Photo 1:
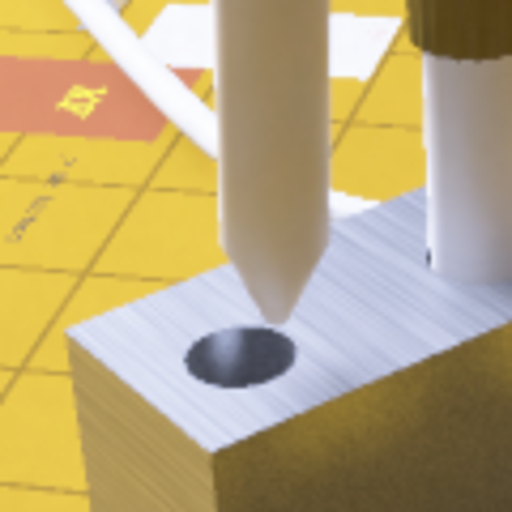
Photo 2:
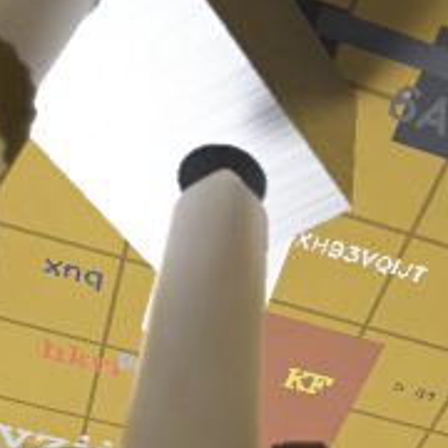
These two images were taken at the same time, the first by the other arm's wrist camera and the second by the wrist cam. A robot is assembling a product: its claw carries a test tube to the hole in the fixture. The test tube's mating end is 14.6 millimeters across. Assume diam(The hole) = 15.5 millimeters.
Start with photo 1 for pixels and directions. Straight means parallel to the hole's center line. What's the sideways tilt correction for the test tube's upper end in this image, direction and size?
Left, 2.9°
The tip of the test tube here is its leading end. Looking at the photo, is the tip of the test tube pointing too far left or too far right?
It's pointing too far left.
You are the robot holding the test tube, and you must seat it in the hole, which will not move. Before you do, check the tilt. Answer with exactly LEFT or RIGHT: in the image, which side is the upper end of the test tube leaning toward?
RIGHT
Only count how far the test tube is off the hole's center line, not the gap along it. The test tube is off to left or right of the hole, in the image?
Right
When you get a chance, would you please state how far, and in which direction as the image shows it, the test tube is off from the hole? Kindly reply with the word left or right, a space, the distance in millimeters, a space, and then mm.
right 5.3 mm
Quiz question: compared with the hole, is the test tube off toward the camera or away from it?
Toward it
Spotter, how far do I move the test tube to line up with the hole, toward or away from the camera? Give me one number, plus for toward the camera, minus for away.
-2.1 mm
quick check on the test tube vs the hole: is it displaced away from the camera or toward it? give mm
toward the camera, 2.1 mm
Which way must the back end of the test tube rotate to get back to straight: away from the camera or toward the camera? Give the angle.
Away from the camera, 4.7°
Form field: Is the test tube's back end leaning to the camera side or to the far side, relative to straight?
The back end leans 4.7° to the camera side.
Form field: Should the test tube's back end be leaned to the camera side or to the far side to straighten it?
The back end should be leaned 4.7° to the far side.
